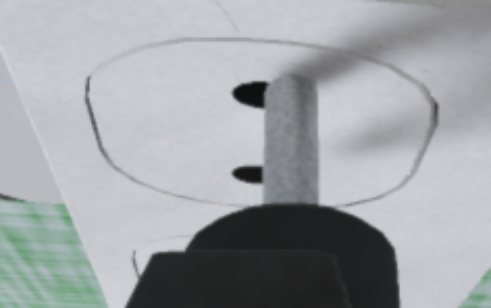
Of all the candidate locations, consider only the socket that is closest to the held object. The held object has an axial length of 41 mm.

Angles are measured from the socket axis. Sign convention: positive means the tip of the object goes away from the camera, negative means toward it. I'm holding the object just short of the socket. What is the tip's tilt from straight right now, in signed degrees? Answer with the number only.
18.3

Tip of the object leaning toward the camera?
No

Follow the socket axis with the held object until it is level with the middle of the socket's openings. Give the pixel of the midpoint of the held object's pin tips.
(294, 125)

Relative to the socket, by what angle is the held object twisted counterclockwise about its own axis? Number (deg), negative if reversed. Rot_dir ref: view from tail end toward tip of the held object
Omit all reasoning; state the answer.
4.0

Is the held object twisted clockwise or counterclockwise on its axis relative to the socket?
Counterclockwise

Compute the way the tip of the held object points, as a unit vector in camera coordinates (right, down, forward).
[0.00, -0.77, 0.63]

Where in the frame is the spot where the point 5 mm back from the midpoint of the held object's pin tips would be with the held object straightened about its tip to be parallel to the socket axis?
(289, 214)

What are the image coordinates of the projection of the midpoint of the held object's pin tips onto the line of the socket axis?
(257, 174)

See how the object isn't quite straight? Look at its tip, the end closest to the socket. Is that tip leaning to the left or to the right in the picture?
Left

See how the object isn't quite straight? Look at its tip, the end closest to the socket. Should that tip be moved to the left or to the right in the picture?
Right

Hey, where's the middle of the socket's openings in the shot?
(260, 138)

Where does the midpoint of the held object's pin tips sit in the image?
(292, 162)

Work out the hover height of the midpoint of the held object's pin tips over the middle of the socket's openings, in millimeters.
3.6 mm

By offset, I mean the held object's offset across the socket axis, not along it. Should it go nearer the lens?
No

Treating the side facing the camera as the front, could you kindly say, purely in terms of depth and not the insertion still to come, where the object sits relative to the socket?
In front of it

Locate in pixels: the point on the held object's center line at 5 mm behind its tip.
(292, 206)
